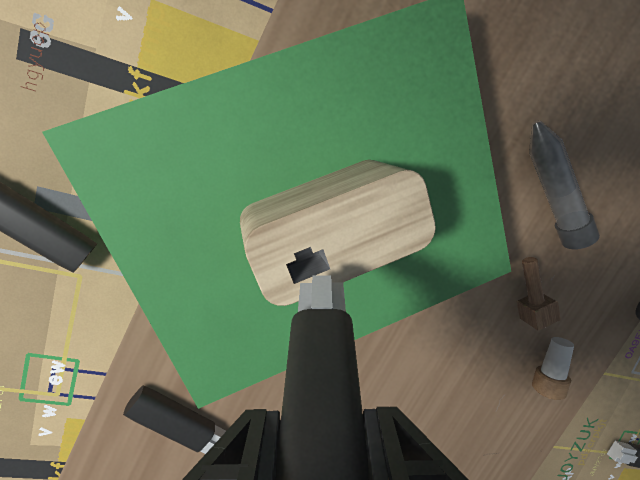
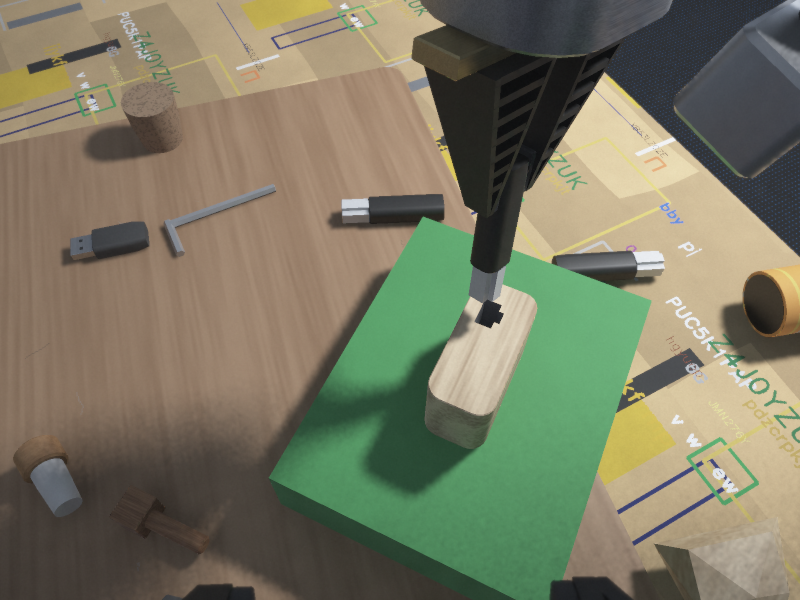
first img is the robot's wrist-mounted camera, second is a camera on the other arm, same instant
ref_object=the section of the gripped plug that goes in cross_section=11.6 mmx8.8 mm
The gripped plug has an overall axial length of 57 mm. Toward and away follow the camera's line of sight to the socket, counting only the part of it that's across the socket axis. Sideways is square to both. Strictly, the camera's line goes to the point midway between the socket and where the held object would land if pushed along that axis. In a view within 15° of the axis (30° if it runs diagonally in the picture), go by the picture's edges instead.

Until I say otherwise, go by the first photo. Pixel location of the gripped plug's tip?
(321, 292)

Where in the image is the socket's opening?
(308, 266)

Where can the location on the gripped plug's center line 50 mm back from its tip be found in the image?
(322, 463)

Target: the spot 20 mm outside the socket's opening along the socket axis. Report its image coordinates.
(324, 293)

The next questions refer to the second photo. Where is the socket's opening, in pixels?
(488, 313)

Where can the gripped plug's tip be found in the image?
(484, 292)

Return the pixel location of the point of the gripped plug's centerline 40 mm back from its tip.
(500, 203)

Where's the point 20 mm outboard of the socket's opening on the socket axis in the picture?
(494, 284)

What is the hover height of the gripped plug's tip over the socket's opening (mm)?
12.9 mm

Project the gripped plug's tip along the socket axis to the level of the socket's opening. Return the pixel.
(480, 310)

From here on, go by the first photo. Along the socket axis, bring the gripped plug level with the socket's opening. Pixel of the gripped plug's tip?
(312, 275)

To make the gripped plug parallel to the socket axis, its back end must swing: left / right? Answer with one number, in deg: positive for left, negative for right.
-16

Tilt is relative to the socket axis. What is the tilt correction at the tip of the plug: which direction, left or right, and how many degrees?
Left, 16°

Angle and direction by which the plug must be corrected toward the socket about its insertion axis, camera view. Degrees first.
17° counterclockwise

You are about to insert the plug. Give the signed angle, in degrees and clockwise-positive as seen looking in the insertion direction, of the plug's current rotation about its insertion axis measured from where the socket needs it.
+17°

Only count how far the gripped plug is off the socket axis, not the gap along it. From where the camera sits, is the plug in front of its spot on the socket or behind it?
behind

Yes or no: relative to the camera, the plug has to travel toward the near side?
Yes

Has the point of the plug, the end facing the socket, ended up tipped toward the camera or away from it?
Toward the camera

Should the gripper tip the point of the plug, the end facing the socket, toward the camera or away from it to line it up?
Away from it

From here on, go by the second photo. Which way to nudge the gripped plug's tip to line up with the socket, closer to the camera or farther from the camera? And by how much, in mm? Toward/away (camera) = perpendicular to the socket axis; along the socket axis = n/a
Closer, 0.5 mm
